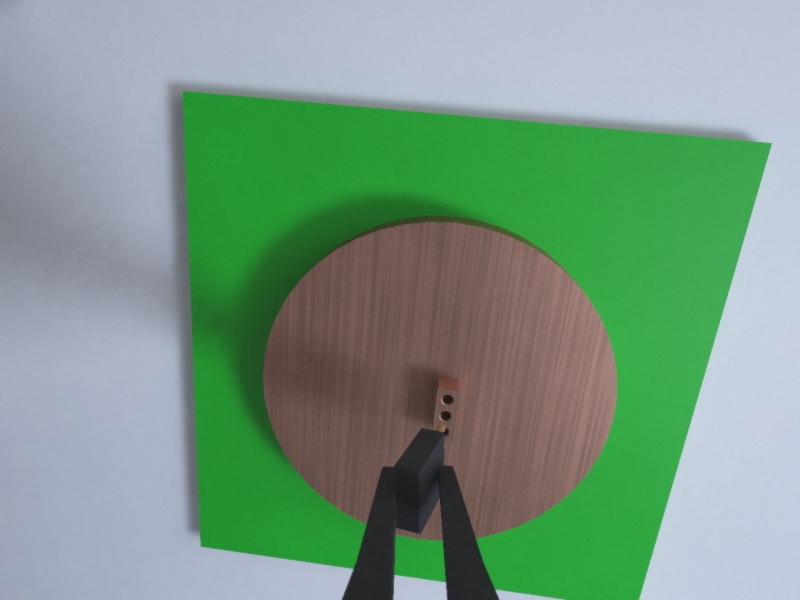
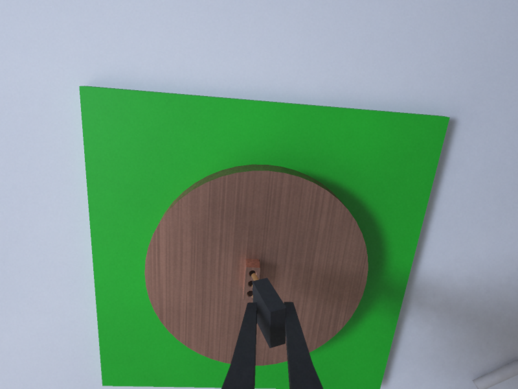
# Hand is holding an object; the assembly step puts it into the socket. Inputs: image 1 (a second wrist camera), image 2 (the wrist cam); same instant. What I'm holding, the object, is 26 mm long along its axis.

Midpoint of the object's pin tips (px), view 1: [442, 444]
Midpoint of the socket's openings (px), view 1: [445, 416]
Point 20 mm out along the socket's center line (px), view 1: [444, 458]
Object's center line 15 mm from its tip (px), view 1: [423, 474]
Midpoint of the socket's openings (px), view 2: [251, 284]
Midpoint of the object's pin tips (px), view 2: [254, 285]
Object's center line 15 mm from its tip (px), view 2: [267, 308]
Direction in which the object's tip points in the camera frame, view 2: [-0.34, -0.34, 0.88]
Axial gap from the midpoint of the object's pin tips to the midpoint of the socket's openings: 8 mm
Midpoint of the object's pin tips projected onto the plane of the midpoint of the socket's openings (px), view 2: [253, 275]
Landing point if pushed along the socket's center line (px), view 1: [442, 429]

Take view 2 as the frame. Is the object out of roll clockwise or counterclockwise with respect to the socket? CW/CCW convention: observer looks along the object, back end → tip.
Counterclockwise

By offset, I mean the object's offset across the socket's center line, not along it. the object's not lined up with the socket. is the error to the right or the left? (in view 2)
to the right

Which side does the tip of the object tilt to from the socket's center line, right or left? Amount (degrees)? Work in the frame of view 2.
16 degrees left

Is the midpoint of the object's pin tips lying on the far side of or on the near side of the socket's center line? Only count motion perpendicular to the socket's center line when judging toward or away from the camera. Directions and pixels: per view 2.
Near side

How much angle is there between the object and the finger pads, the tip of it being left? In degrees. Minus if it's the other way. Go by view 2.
21

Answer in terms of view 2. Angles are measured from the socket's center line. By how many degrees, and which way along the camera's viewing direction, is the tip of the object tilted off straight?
3° toward the camera

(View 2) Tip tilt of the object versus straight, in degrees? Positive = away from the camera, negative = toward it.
-3°

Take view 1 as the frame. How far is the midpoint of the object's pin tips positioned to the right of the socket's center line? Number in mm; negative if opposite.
-1
